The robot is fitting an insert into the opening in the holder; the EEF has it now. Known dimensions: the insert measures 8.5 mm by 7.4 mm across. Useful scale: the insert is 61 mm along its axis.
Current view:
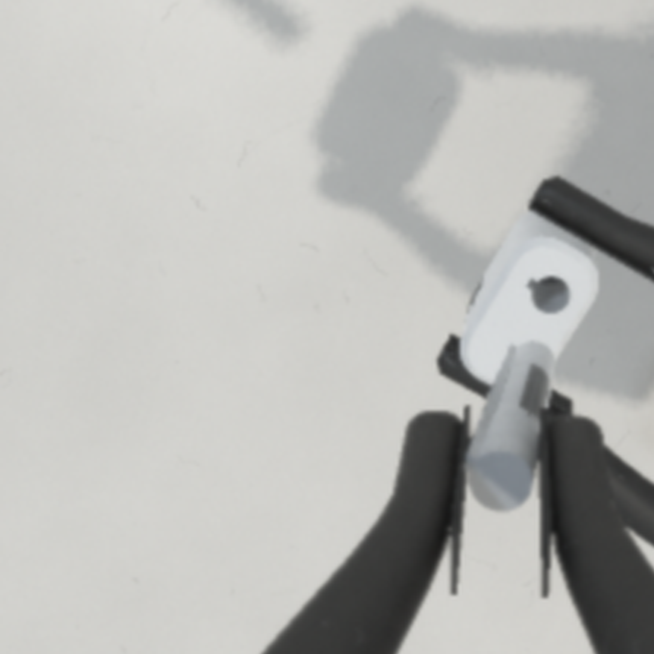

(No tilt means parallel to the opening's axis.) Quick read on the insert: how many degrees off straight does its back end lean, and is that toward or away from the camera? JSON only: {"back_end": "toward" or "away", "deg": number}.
{"back_end": "toward", "deg": 8}

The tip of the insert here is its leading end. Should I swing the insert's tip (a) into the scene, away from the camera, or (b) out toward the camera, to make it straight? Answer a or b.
b

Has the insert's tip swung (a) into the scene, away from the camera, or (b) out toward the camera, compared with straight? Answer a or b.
a

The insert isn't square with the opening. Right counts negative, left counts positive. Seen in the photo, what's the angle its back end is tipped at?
3°

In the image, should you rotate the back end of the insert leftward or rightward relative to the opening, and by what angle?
Rightward, 3°

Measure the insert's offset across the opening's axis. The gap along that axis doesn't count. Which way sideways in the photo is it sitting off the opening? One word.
left

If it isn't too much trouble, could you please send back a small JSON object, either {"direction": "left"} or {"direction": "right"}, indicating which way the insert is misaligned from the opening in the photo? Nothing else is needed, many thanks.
{"direction": "left"}

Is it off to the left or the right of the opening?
left

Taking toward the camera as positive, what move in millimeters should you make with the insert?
2.2 mm
